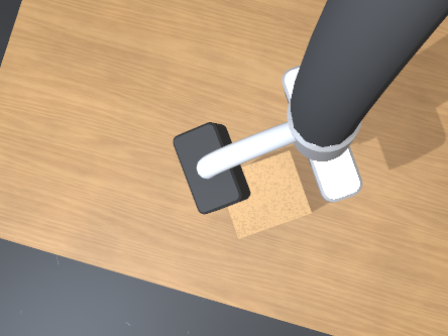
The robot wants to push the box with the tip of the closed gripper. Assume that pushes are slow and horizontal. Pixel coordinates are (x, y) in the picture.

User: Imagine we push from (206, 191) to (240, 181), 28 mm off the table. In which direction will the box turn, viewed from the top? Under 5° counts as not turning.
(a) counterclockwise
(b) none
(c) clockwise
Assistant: c
